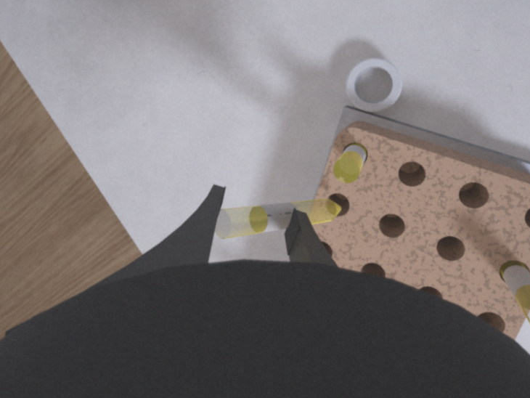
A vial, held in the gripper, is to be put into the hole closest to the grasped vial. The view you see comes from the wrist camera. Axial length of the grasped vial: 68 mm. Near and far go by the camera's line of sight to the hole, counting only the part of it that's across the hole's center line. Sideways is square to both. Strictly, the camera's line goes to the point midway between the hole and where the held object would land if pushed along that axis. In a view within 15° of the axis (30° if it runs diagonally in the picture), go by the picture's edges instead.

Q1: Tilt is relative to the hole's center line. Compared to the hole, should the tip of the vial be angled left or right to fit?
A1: Left.
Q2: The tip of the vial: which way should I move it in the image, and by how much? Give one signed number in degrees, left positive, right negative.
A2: 29°
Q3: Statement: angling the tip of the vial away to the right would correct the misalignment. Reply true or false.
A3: false
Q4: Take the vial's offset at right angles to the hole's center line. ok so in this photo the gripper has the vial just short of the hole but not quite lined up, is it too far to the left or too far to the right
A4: too far to the right
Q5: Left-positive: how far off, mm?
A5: -1.3 mm
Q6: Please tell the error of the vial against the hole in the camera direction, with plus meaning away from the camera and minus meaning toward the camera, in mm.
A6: -2.6 mm
